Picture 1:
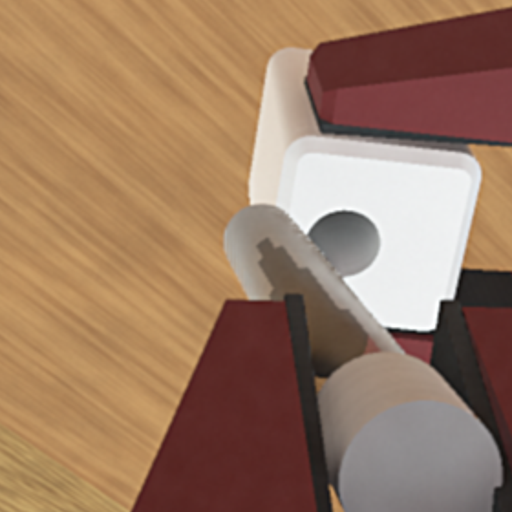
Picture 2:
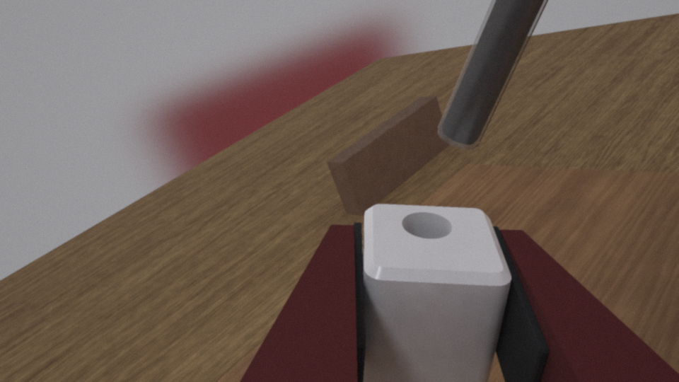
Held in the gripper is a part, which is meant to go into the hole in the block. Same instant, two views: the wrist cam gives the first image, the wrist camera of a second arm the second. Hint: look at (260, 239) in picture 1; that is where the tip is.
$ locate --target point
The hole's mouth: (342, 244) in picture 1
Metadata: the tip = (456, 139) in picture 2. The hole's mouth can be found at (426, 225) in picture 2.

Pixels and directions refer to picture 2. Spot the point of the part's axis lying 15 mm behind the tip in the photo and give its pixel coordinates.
(489, 67)

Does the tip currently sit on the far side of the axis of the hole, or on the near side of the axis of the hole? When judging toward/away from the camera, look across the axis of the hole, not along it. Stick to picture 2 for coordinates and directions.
Far side

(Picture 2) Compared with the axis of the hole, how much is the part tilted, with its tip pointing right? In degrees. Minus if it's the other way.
-15

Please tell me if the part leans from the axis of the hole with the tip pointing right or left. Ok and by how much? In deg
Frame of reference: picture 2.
15° left

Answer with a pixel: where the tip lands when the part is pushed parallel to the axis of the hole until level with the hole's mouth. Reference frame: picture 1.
(254, 192)

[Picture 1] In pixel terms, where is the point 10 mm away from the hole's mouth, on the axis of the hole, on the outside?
(352, 283)

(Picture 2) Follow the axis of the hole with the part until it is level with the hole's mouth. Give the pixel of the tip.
(448, 195)

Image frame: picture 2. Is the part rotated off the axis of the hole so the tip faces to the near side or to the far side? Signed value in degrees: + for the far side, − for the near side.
0

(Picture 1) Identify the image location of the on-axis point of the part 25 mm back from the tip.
(297, 294)

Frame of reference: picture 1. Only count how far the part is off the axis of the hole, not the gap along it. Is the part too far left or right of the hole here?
left

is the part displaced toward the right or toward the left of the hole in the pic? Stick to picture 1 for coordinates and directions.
toward the left
